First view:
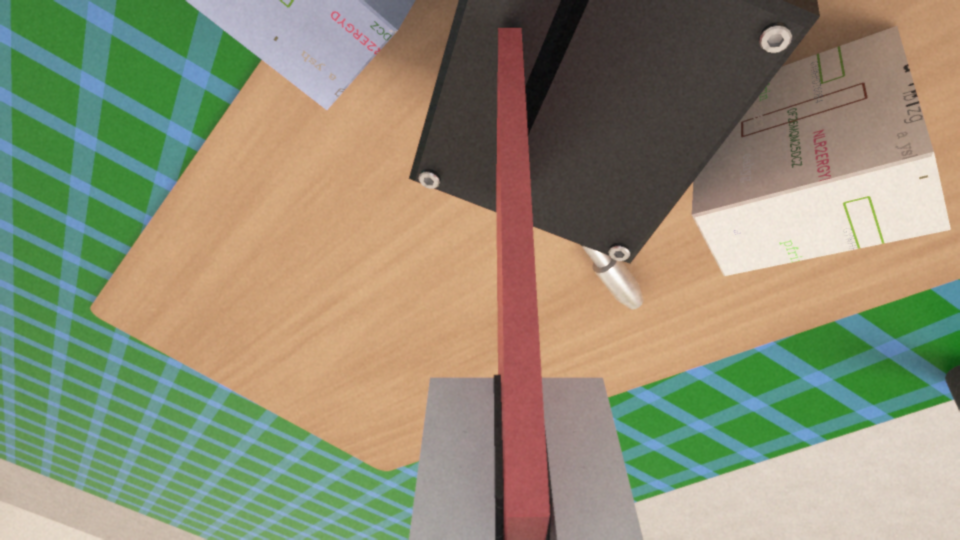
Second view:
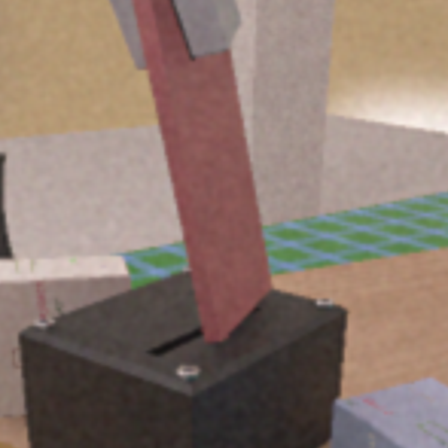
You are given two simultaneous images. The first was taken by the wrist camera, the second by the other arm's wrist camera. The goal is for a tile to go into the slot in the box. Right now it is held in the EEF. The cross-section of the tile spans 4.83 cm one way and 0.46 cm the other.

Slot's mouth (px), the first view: [540, 80]
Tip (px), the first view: [507, 126]
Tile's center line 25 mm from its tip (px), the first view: [509, 202]
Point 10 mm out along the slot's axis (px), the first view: [531, 108]
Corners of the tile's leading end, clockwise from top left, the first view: [498, 27], [521, 27], [514, 204], [496, 204]
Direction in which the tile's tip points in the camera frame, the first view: [0.00, -0.76, 0.65]
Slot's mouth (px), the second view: [206, 328]
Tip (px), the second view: [242, 312]
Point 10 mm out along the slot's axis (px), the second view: [207, 295]
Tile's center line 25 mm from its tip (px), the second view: [225, 229]
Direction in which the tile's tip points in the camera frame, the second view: [0.20, 0.91, 0.36]
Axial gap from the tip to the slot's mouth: 1.8 mm
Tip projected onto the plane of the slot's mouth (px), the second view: [241, 318]
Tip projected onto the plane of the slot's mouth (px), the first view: [508, 121]
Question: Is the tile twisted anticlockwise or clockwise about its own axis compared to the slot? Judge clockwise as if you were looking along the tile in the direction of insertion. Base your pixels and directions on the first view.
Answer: Anticlockwise
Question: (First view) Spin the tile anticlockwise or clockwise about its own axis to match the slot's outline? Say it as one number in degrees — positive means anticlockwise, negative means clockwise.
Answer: -17
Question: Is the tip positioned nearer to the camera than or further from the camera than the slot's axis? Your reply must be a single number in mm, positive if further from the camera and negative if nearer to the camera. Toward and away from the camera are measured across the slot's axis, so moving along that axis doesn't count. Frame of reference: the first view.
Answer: 13.0
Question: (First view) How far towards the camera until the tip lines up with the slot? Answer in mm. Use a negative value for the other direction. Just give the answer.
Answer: 13.0
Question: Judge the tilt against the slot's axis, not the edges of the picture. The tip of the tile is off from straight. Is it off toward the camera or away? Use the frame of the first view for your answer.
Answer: away
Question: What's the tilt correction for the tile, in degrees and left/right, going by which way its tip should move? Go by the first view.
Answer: 12° right
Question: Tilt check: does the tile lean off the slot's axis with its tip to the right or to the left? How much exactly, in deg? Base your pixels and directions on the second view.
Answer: 12° right
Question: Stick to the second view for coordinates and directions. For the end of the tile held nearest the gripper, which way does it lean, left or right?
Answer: left
